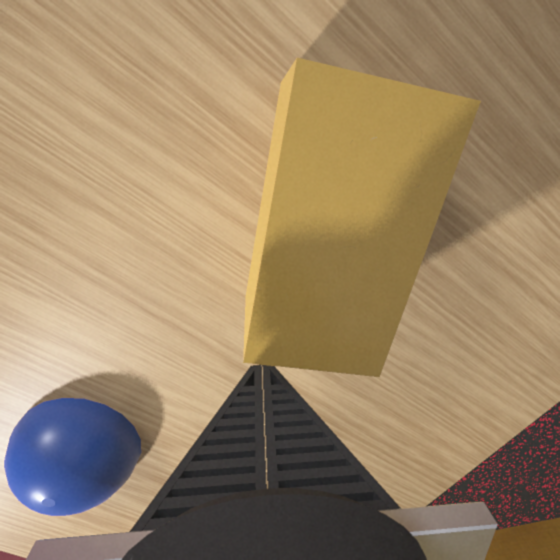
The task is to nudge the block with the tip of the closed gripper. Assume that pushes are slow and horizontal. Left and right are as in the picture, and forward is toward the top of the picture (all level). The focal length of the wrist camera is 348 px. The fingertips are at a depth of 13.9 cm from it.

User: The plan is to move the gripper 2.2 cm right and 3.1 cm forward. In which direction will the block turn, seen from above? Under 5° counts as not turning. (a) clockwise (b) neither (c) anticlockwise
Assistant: c
